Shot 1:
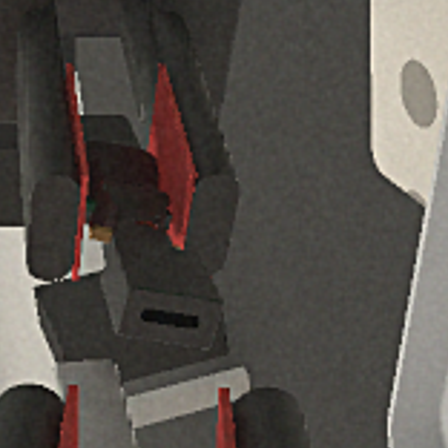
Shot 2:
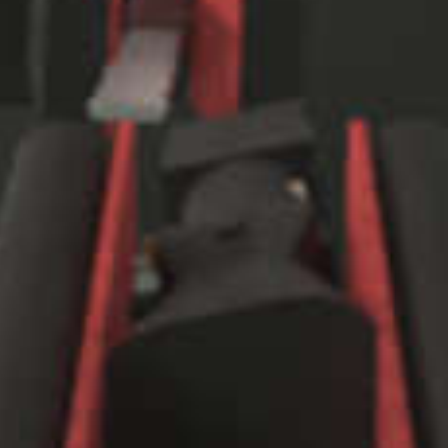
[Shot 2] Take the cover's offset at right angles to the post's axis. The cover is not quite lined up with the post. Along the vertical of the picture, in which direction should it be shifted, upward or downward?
Upward

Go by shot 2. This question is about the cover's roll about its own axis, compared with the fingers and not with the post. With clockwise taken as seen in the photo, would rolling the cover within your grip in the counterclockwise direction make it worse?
Yes

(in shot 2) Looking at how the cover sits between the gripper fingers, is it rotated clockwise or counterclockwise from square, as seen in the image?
Counterclockwise

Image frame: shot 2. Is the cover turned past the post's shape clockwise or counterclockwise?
counterclockwise

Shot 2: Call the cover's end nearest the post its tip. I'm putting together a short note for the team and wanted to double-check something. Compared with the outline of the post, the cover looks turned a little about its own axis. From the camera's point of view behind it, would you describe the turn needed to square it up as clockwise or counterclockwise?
Clockwise

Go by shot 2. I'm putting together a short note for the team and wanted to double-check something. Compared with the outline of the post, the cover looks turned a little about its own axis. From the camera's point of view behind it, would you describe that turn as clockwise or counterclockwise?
Counterclockwise

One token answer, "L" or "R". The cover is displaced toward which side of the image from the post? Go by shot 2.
R
